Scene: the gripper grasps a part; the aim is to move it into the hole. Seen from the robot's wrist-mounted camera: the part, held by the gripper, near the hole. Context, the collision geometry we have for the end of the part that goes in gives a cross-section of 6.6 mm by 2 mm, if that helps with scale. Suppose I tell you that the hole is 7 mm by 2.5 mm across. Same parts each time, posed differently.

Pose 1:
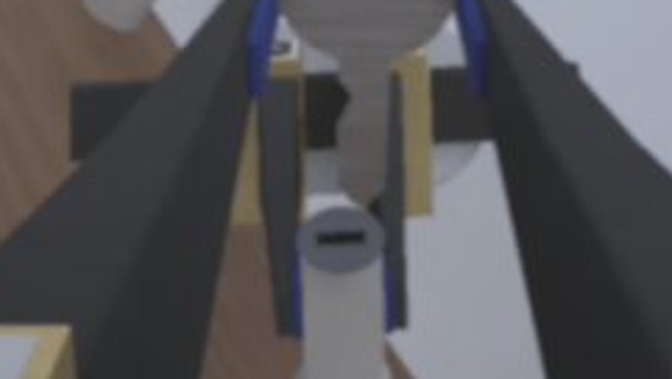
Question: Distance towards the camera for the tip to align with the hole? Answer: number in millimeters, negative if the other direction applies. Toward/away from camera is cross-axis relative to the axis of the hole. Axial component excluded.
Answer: -1.5
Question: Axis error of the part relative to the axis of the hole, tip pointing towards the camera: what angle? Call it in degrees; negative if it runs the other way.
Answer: -8
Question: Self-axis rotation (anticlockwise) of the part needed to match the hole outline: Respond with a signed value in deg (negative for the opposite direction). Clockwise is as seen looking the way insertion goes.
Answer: +4
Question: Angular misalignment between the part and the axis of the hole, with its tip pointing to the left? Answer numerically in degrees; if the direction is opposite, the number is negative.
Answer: +2

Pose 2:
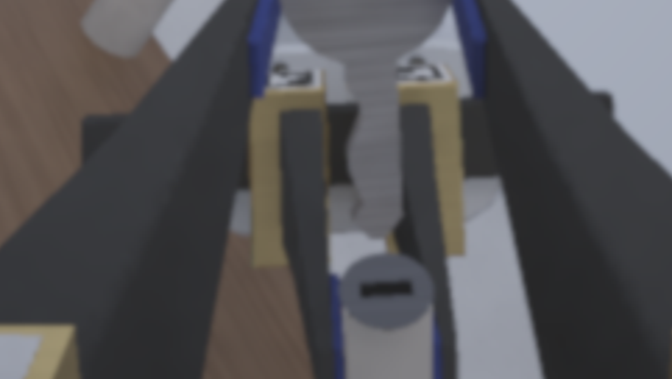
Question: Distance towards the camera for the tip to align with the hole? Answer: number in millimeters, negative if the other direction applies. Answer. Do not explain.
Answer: -0.2
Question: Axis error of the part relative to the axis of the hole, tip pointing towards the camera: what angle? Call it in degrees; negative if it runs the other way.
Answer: +3
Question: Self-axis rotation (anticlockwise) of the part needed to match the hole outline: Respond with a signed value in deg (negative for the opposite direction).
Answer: -3
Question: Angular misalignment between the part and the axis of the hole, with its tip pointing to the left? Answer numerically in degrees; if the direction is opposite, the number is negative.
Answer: -1

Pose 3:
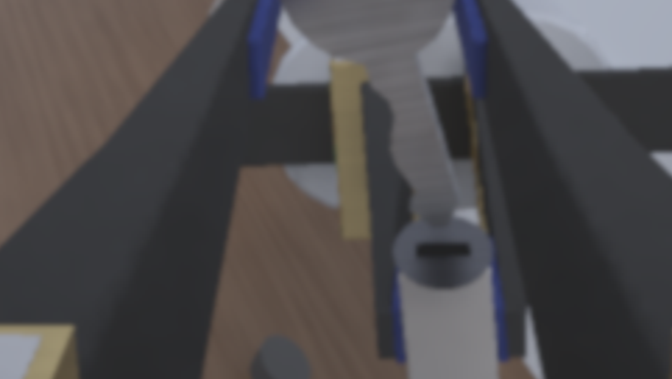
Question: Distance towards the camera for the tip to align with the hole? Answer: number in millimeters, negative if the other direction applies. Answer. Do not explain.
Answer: +3.1
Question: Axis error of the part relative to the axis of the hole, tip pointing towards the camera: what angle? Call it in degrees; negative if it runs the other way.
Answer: 0
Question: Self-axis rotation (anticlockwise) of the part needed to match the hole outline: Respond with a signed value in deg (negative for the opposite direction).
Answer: +5
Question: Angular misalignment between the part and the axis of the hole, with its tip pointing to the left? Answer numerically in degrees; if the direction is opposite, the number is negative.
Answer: -11

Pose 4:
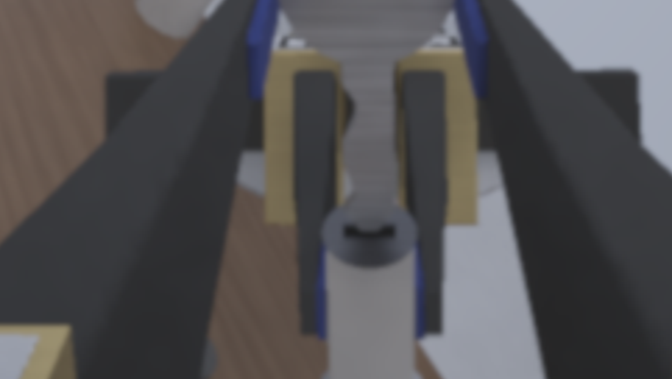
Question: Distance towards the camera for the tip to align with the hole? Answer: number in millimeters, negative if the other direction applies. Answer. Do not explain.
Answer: 0.0
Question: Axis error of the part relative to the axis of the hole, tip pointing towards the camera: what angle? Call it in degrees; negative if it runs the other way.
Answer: 0
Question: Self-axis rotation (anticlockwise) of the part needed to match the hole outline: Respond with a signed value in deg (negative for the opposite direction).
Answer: 0
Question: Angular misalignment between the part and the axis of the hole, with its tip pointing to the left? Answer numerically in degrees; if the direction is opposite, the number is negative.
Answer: 0

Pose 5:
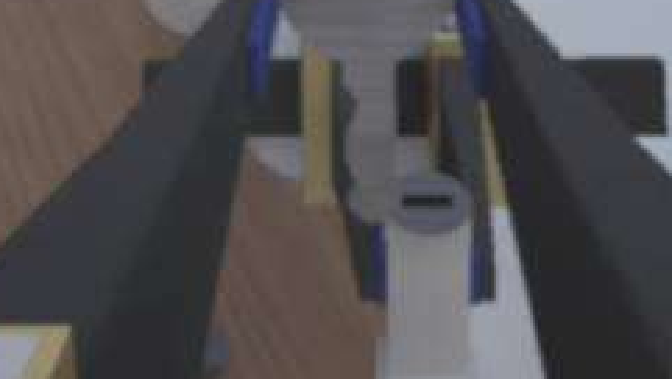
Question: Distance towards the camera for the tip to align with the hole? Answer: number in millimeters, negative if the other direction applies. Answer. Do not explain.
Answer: -3.6
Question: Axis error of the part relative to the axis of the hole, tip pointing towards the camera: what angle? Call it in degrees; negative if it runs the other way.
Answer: -3
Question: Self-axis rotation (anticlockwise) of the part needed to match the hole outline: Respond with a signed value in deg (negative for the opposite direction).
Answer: +1
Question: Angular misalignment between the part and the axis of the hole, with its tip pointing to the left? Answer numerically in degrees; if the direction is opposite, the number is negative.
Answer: -1

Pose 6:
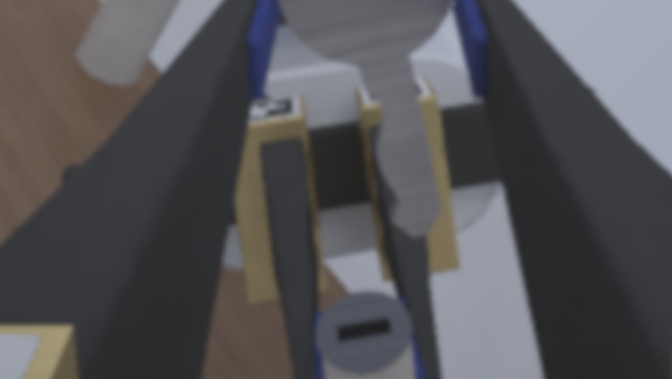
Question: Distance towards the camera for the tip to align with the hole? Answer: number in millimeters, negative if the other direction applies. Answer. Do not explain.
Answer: +1.7
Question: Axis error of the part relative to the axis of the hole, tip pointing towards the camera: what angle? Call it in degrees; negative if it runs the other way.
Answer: +4
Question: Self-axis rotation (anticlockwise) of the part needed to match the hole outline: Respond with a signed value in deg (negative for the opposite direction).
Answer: +1
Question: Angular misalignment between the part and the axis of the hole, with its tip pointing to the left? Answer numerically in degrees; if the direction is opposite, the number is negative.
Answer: -5

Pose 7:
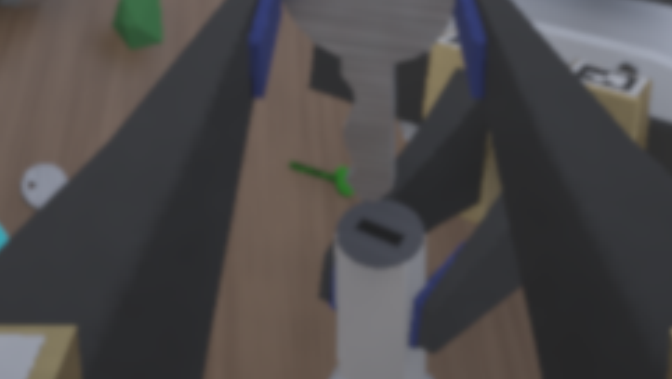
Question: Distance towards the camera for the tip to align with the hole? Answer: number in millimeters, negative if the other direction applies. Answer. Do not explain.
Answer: -0.6
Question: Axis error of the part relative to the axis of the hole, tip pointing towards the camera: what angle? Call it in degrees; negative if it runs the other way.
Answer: -8
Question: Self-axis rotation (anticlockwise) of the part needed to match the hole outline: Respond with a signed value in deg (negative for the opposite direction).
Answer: -16

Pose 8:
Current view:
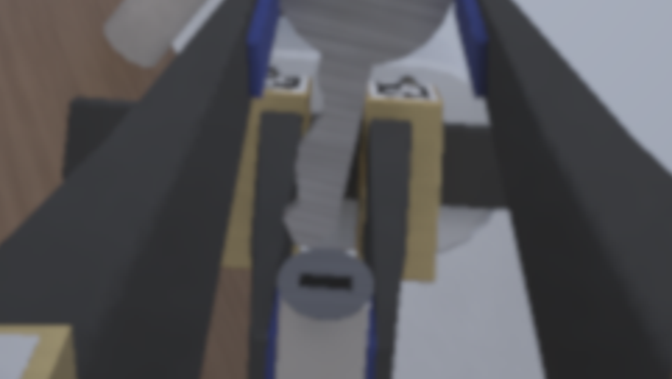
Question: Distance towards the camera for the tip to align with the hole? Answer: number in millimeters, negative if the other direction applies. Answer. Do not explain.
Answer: -2.7
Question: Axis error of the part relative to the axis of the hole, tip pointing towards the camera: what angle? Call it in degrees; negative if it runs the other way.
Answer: +6
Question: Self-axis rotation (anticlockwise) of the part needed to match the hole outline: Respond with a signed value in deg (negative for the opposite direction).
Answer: 0
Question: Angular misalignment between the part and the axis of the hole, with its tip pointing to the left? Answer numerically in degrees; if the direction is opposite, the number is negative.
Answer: +9
